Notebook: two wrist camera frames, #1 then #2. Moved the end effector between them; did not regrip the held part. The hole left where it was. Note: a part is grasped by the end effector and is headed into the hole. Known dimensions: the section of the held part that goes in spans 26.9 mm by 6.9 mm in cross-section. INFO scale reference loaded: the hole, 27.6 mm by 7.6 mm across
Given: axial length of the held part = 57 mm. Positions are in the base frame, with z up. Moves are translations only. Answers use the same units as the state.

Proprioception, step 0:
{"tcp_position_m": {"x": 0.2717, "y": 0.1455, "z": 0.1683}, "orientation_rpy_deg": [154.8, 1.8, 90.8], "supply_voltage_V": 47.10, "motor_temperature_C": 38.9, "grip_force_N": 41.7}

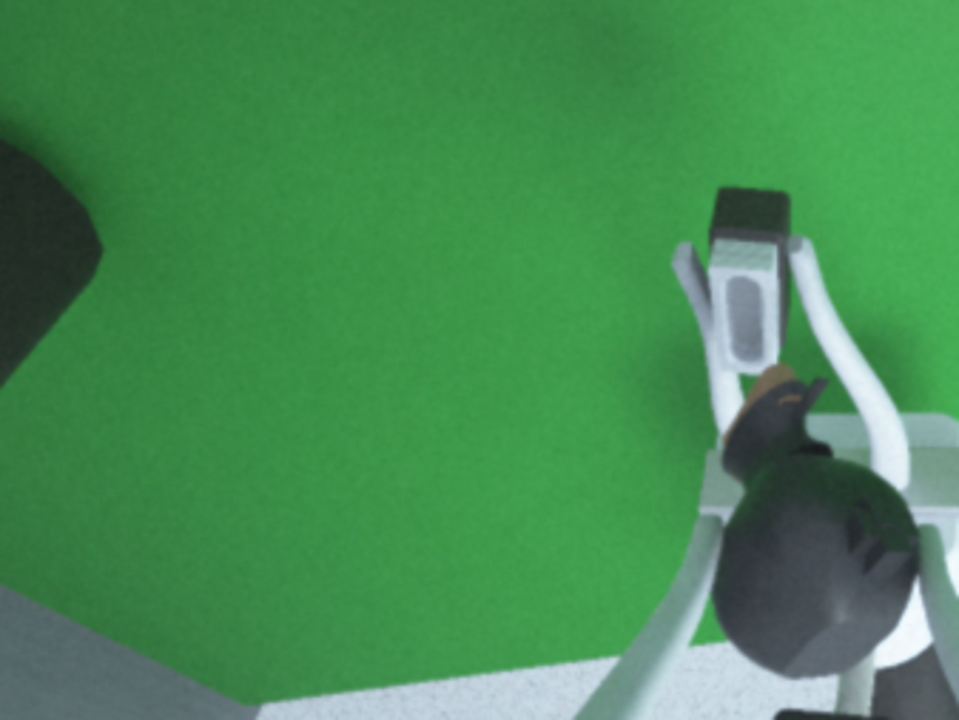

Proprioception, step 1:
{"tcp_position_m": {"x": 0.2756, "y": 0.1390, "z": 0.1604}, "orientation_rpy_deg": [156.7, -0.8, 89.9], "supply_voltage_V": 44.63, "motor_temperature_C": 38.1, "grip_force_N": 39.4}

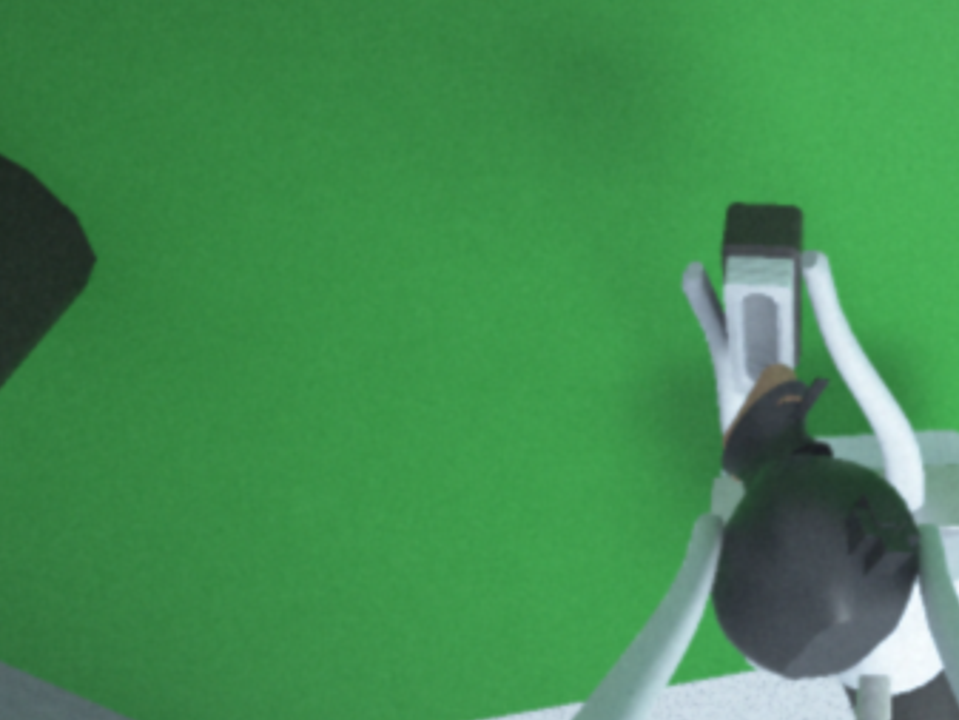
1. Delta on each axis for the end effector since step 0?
{"x": 0.0039, "y": -0.0065, "z": -0.0079}
